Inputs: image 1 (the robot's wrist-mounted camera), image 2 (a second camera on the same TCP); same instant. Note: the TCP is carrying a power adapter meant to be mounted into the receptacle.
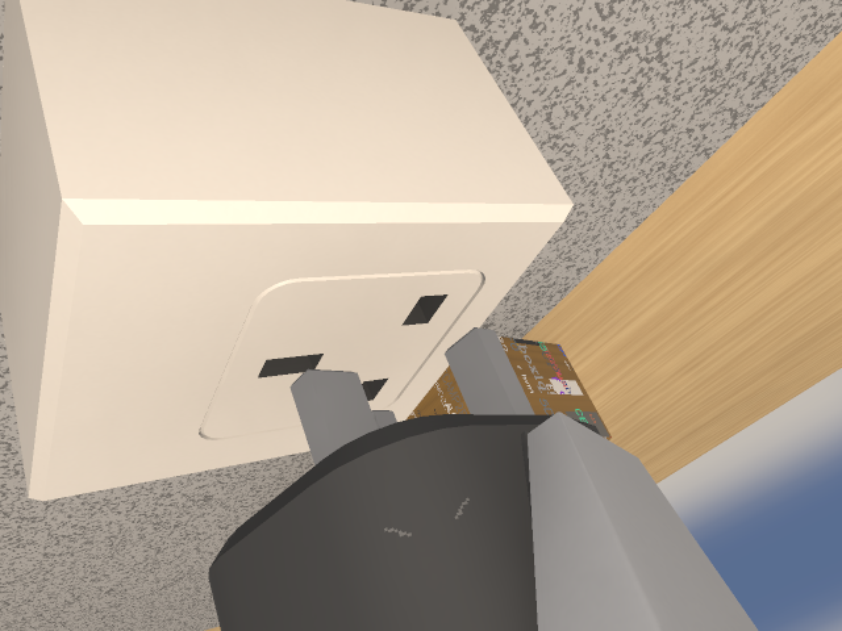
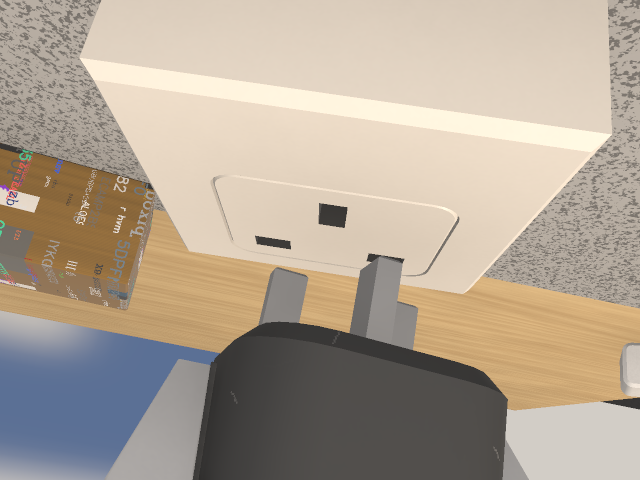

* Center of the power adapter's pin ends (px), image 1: [367, 378]
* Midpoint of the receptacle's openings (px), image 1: [338, 360]
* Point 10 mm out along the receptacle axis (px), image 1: [362, 419]
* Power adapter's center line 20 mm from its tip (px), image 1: [420, 520]
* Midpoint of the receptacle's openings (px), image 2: [330, 232]
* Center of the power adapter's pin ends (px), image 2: [364, 276]
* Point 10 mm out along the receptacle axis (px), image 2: [322, 285]
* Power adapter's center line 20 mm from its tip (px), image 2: [344, 393]
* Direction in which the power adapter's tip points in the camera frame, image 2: [0.19, -0.91, 0.37]
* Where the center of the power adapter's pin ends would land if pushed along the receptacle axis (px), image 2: [369, 236]
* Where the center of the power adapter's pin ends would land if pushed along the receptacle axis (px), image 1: [348, 333]
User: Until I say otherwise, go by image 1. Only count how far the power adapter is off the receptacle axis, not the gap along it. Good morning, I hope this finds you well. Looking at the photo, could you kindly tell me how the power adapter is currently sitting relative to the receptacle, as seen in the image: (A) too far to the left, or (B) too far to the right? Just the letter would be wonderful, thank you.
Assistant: B
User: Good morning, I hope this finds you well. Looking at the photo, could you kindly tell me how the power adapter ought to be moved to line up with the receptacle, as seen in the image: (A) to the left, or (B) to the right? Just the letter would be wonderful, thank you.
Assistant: A
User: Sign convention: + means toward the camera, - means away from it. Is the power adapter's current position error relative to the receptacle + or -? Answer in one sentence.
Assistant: The error is +.
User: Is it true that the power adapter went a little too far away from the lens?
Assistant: No
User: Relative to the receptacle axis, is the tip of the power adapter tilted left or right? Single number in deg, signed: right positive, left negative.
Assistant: 1
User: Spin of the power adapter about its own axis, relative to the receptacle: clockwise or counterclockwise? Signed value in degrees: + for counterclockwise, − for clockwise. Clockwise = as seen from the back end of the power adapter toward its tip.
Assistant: -16
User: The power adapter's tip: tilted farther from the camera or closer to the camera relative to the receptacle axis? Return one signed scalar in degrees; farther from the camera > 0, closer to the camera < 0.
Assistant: -1
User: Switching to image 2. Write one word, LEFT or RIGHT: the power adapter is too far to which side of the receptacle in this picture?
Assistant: RIGHT
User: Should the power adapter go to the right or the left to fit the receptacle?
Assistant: It should go to the left.
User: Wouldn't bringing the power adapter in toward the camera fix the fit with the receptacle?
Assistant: No
